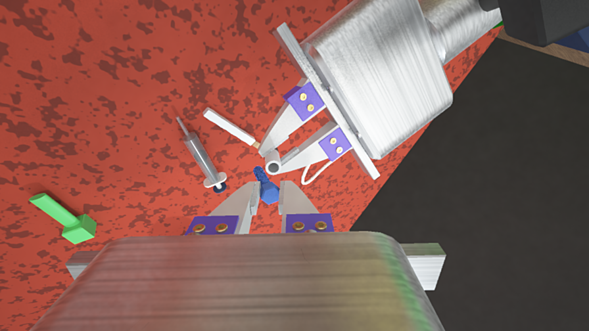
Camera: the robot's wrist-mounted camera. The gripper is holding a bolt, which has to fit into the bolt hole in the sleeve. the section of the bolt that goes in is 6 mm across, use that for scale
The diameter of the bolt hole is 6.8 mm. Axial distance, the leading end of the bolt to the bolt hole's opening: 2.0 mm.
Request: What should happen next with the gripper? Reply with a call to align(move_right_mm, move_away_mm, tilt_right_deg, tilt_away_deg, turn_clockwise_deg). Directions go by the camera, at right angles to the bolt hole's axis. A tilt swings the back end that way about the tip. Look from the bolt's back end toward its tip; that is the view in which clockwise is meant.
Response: align(9.5, 0.3, -13, 1, 0)
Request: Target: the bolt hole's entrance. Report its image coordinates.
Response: [273, 167]
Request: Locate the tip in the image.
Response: [257, 170]
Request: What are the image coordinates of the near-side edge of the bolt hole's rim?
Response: [273, 162]
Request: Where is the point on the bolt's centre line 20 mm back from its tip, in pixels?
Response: [266, 185]
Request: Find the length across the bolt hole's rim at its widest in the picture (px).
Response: 11
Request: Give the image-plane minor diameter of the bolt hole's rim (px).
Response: 10
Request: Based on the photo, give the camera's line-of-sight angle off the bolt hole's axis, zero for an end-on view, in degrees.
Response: 27
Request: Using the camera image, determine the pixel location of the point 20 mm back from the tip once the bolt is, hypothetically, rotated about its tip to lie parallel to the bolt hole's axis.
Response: [257, 187]
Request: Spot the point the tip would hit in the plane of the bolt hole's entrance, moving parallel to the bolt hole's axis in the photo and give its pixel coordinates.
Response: [257, 168]
